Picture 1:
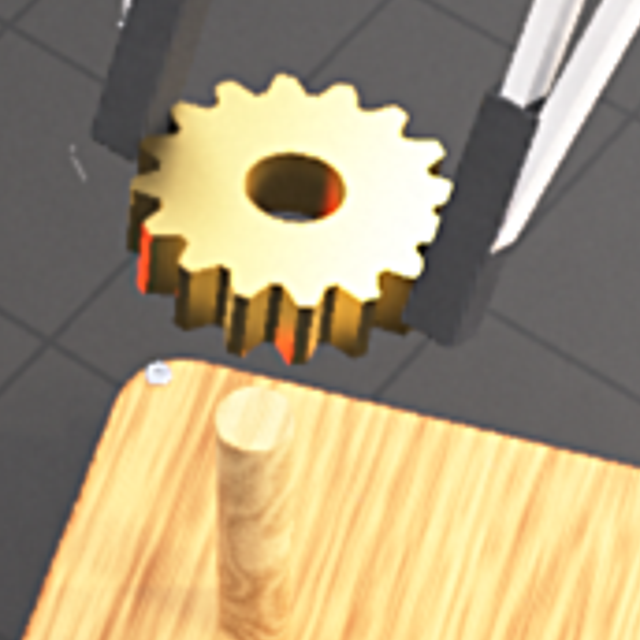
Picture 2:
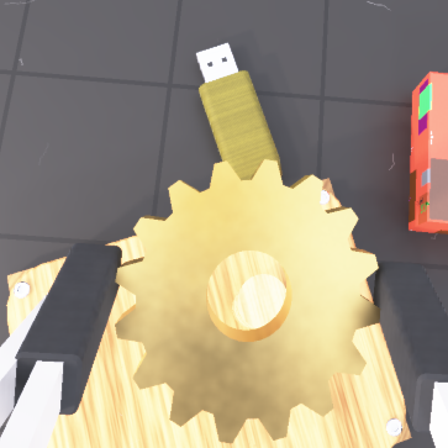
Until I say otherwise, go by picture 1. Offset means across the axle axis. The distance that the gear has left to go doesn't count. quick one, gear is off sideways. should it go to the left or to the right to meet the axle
to the left
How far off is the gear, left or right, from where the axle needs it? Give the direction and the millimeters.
4.2 mm right
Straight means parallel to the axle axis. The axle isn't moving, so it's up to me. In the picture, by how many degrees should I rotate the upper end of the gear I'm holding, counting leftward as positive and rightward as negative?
4.8°
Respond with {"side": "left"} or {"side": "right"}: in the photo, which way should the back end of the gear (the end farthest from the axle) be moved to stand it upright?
{"side": "left"}
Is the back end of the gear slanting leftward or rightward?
It slants rightward.
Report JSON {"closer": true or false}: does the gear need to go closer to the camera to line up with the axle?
{"closer": false}
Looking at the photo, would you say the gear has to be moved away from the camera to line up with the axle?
Yes
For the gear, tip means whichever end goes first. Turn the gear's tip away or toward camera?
away
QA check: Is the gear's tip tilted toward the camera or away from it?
The tip is tilted 7.5° toward the camera.
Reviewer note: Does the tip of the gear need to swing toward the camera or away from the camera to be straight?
The tip needs to swing 7.5° away from the camera.
